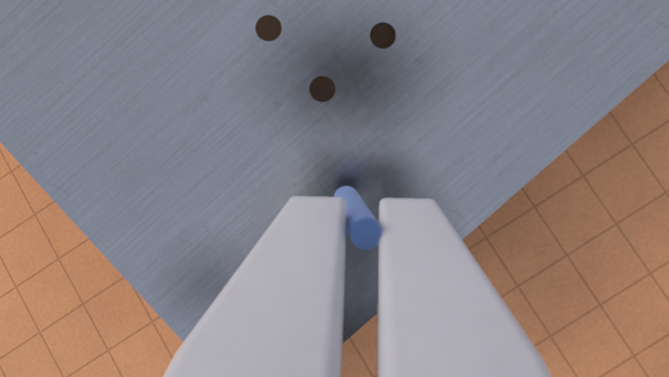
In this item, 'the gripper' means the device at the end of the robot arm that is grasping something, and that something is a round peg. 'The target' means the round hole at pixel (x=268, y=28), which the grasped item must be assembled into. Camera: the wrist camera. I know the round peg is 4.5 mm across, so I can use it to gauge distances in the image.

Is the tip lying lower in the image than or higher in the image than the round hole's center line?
Lower

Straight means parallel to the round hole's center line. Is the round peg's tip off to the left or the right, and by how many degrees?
The left, 4°

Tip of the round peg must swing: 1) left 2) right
2
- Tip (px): (346, 198)
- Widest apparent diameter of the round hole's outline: 26 px
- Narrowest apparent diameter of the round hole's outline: 26 px
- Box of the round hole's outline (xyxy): [255, 14, 281, 41]
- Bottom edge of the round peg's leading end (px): (346, 210)
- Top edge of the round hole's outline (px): (268, 14)
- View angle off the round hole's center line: 5°
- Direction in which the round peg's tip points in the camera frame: [-0.08, -0.08, 0.99]

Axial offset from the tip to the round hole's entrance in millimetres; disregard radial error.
Hard to tell from nearly end-on: about 0 to 20 mm. A look from the side would help.
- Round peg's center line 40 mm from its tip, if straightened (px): (346, 233)
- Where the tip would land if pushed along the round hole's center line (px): (346, 191)
